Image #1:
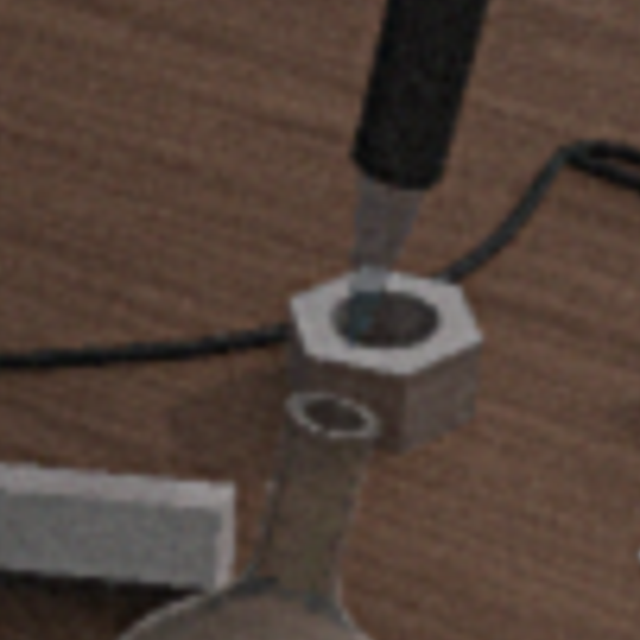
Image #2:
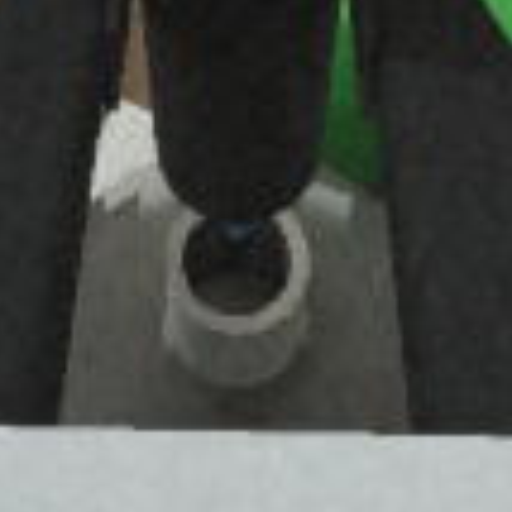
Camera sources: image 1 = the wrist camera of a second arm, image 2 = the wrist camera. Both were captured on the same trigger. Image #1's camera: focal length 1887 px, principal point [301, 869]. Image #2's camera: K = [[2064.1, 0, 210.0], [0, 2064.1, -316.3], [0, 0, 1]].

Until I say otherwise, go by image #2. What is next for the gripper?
It's lined up and straight, so guide it straight in.
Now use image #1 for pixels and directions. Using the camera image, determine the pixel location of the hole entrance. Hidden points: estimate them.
[333, 415]
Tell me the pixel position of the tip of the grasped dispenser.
[351, 346]
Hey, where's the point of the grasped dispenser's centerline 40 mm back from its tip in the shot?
[420, 72]
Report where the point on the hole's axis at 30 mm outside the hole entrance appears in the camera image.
[381, 225]
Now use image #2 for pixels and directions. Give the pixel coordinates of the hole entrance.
[236, 260]
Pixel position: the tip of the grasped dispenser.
[237, 228]
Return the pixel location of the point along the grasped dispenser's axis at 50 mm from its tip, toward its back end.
[239, 44]
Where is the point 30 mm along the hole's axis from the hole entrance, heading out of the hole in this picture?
[238, 172]
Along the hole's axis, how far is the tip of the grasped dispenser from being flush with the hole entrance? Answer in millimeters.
11.4 mm
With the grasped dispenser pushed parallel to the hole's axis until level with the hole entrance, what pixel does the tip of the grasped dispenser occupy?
[236, 259]
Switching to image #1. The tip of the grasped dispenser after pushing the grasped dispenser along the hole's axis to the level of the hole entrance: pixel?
[333, 416]
